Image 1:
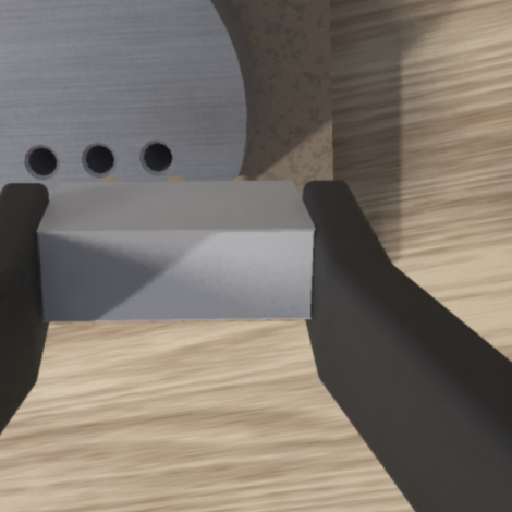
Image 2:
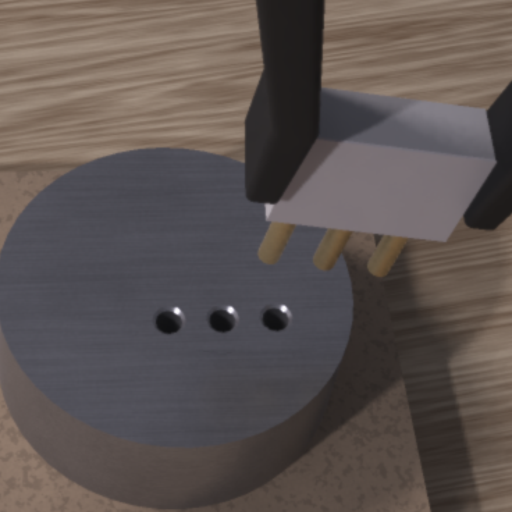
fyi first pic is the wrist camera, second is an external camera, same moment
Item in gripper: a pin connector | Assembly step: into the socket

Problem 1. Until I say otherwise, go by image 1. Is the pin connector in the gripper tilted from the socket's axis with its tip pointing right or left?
left
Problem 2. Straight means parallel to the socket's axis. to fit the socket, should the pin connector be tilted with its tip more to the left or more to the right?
right
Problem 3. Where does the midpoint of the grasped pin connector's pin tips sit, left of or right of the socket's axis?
right
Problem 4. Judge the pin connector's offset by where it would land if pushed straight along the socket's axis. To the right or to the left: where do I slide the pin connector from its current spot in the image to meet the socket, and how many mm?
To the left, 19.0 mm
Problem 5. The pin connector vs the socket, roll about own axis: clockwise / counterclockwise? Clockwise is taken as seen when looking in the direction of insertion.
clockwise
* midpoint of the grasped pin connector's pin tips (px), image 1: [176, 188]
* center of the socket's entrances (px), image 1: [99, 160]
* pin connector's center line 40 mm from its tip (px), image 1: [177, 261]
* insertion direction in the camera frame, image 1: [0.11, -0.35, 0.93]
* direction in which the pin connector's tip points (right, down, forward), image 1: [-0.03, -0.35, 0.94]
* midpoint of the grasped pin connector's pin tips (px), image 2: [323, 261]
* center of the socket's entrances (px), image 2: [222, 319]
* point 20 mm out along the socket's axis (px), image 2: [232, 268]
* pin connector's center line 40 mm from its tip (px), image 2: [386, 143]
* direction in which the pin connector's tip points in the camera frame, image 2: [-0.19, 0.60, 0.78]
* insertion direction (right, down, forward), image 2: [-0.05, 0.61, 0.79]
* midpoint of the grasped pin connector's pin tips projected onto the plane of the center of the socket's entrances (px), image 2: [307, 319]
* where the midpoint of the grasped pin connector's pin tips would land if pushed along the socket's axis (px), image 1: [192, 160]
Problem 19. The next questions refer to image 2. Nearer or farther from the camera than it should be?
farther
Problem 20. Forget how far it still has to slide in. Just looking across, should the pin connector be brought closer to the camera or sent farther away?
closer
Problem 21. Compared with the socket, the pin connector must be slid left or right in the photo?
Left
